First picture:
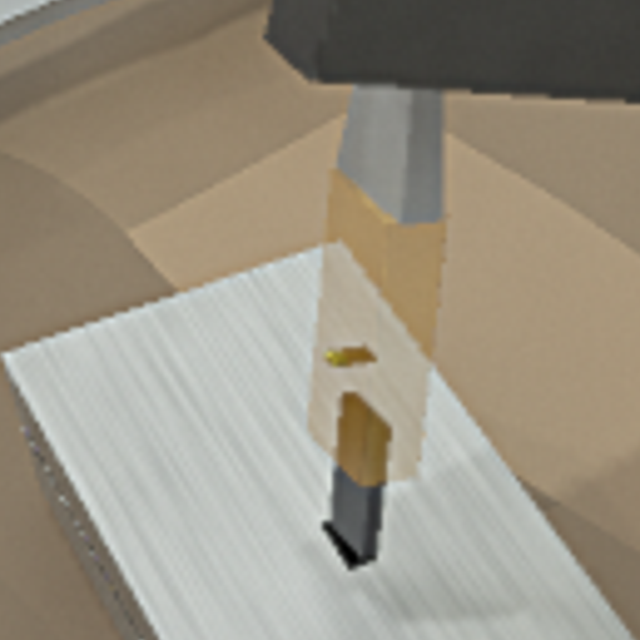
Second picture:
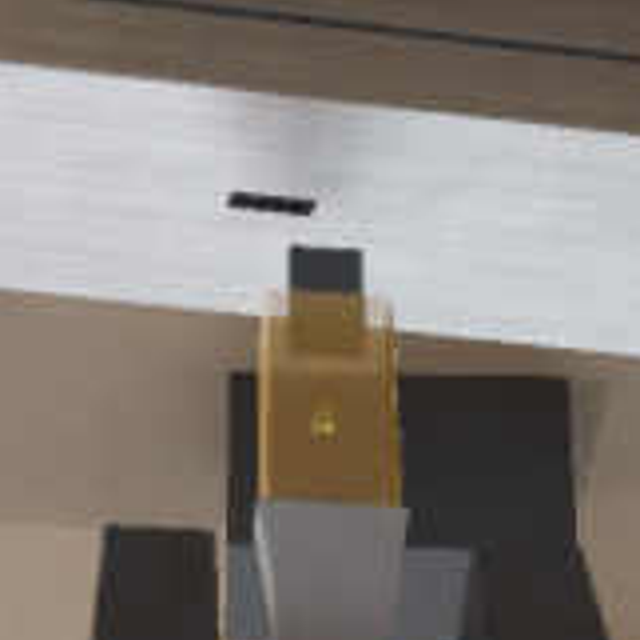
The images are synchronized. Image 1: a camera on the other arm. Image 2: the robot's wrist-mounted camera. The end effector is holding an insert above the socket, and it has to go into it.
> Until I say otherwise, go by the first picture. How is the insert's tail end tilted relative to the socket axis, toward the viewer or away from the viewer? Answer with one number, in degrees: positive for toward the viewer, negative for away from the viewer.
-7

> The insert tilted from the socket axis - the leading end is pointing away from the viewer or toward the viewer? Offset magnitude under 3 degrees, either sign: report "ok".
toward
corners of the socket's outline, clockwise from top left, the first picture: (320, 524), (346, 514), (376, 559), (349, 569)
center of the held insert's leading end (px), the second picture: (324, 253)
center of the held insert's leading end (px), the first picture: (353, 538)
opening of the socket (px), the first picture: (348, 541)
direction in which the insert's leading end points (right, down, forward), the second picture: [0.04, -0.67, 0.74]
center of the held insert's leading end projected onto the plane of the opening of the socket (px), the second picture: (324, 214)
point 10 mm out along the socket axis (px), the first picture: (319, 417)
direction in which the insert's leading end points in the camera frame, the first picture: [-0.19, 0.88, 0.44]

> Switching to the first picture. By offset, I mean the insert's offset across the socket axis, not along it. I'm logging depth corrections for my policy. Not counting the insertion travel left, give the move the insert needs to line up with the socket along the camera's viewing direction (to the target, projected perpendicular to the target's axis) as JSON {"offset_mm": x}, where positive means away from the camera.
{"offset_mm": 4}

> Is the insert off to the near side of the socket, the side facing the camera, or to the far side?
near
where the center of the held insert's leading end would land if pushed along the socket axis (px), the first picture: (361, 574)
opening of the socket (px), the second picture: (271, 204)
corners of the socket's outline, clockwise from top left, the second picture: (232, 191), (315, 201), (310, 216), (227, 207)
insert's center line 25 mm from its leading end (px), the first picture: (391, 173)

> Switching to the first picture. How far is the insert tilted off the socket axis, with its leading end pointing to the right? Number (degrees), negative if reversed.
-16

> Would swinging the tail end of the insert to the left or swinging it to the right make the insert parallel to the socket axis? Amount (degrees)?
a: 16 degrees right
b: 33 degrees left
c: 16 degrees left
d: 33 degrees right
c

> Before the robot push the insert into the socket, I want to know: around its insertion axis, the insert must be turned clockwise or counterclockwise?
Clockwise

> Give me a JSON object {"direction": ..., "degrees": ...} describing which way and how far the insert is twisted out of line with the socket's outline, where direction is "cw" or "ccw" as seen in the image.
{"direction": "ccw", "degrees": 6}
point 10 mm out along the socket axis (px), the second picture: (270, 340)
